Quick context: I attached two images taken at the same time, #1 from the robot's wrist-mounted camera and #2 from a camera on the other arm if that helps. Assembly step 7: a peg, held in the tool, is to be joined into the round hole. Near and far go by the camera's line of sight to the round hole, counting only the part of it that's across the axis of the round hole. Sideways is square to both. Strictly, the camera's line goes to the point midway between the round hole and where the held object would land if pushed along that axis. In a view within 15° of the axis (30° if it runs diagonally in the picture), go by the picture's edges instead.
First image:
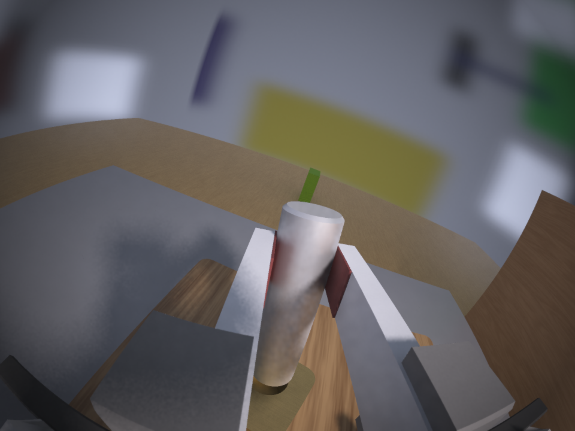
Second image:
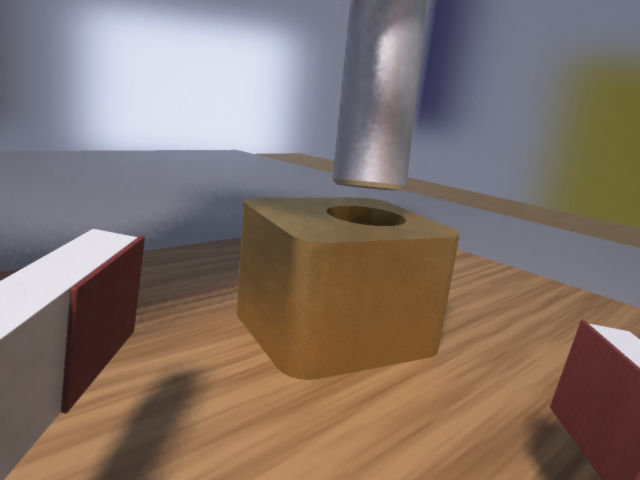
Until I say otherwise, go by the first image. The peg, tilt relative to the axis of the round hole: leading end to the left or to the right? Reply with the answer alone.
right
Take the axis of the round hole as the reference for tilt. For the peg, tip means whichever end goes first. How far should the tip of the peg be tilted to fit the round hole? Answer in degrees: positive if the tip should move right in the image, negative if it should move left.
-10°
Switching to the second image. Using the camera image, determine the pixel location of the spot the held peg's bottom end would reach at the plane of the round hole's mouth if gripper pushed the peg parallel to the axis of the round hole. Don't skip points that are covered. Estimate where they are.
(365, 215)
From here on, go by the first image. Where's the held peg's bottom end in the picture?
(272, 370)
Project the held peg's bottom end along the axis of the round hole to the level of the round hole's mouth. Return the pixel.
(267, 377)
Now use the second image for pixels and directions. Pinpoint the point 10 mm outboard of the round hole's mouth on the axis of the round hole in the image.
(369, 189)
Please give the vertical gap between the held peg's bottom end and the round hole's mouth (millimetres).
11.1 mm
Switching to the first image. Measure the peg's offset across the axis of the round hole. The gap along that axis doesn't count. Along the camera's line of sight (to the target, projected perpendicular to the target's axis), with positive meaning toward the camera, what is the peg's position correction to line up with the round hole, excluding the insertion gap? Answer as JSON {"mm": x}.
{"mm": -1.0}
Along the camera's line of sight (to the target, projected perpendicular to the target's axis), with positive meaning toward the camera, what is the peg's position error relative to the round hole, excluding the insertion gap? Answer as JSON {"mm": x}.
{"mm": 1.0}
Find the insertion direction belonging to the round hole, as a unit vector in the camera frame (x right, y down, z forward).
[-0.31, 0.86, 0.39]
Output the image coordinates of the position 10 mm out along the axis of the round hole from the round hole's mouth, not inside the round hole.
(271, 370)
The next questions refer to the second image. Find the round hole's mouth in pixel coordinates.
(366, 215)
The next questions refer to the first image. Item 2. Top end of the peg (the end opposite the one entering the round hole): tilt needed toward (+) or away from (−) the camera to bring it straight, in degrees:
6°
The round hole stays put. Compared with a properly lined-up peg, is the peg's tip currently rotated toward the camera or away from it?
The tip is rotated 6° toward the camera.
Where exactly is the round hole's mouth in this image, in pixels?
(267, 375)
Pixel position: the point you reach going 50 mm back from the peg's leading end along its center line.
(287, 317)
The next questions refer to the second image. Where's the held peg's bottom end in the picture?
(368, 187)
